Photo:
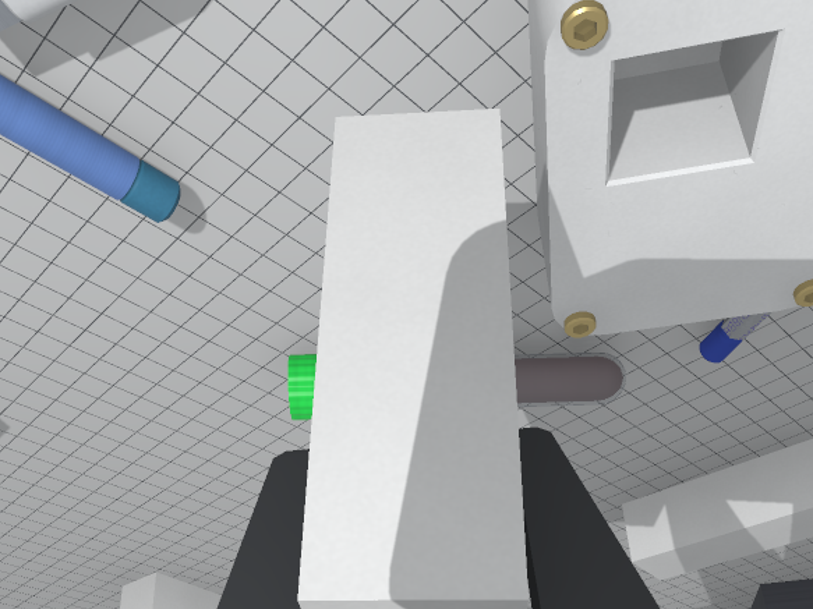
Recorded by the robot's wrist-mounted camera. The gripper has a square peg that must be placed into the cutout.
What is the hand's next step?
Swing the square peg's tail end 3 degrees right, pivoting on its tip. Turn it 6 degrees counterclockwise, as seen from its tail end. Move the square peg 40.0 mm right and 13.5 mm away from the camera. Then guide it straight in.

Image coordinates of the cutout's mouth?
(687, 115)

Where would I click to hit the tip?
(420, 178)

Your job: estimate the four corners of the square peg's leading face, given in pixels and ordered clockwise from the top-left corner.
(335, 116), (499, 108), (494, 231), (352, 237)

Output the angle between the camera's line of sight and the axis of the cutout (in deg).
42

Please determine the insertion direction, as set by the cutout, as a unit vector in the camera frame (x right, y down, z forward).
[-0.02, -0.88, 0.48]

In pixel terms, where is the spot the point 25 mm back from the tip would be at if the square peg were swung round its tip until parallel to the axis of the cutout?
(428, 310)

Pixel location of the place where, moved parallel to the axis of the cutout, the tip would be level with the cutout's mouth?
(416, 116)

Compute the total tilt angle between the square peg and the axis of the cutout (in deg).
3
